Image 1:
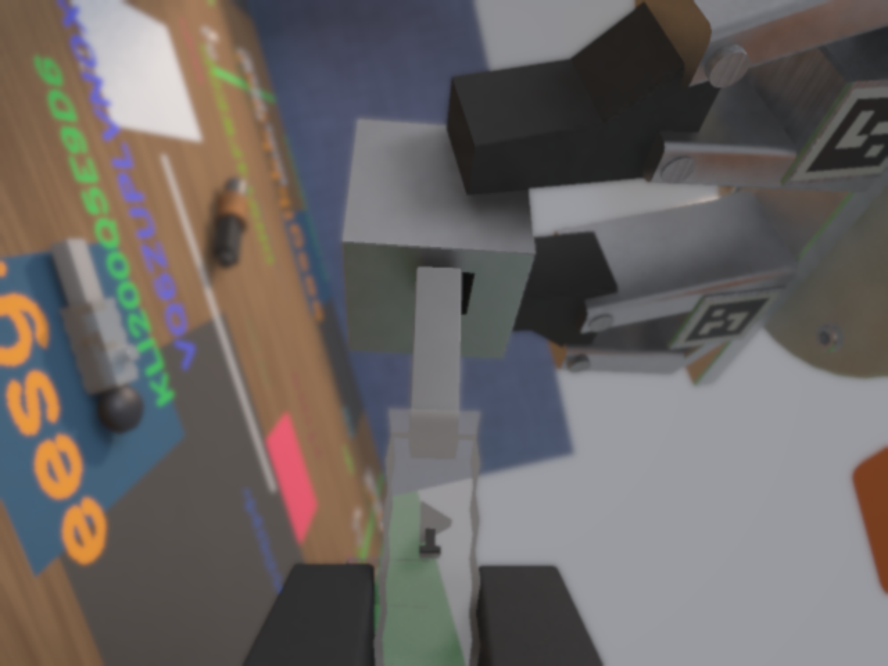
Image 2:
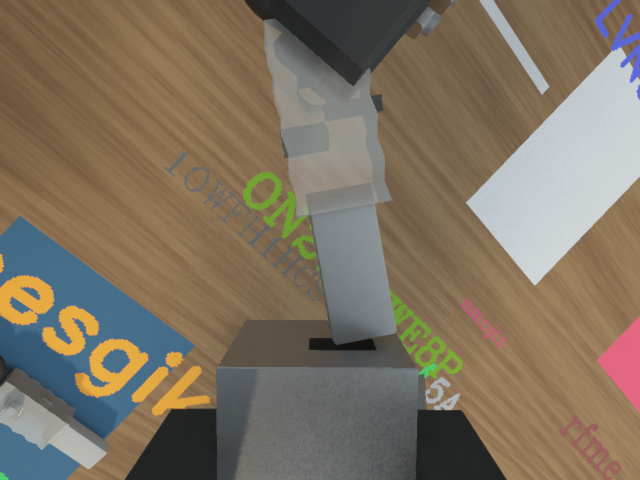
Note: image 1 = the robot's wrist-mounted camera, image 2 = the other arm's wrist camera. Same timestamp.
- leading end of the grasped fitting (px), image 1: (438, 283)
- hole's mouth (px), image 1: (449, 293)
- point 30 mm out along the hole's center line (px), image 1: (448, 509)
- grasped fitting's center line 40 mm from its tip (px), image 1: (427, 616)
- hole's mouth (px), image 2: (341, 344)
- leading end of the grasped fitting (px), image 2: (362, 334)
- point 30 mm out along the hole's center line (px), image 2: (344, 136)
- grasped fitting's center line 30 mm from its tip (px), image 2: (327, 134)
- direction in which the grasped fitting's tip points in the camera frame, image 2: [0.18, 0.98, 0.08]
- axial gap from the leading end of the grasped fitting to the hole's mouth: 1.0 mm
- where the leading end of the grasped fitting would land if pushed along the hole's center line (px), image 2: (362, 340)
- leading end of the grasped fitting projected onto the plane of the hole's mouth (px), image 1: (438, 277)

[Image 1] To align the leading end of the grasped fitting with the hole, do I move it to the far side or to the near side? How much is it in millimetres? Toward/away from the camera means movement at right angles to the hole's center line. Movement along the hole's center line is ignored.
far side, 3.4 mm

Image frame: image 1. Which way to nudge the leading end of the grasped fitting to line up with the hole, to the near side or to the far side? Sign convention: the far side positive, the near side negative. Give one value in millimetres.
3.4

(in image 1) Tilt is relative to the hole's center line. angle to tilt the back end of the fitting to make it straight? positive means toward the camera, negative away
+11°

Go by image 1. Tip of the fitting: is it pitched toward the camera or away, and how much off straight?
Toward, 11°

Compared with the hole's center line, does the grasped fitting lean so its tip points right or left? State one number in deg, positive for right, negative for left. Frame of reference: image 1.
1

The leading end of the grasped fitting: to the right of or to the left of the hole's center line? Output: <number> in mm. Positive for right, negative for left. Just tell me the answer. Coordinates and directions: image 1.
-1.4
